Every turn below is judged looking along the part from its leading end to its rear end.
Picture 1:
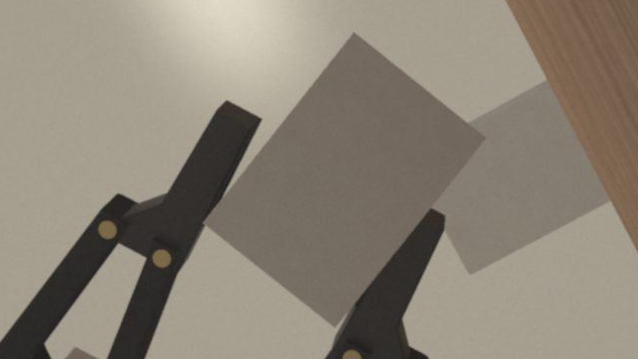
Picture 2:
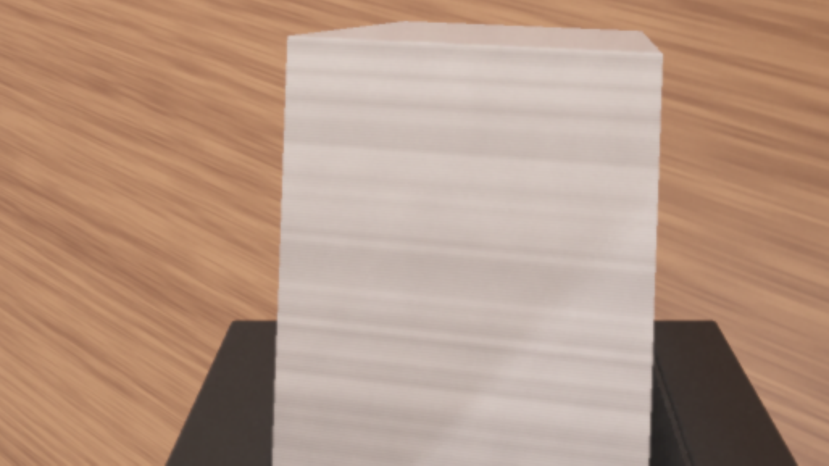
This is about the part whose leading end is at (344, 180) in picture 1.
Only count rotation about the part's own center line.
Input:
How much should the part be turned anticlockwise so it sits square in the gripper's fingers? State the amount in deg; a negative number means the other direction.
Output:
11

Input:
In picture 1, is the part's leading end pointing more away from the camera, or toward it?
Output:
toward

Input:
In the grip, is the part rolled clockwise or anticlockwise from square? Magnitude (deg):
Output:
clockwise, 11 deg
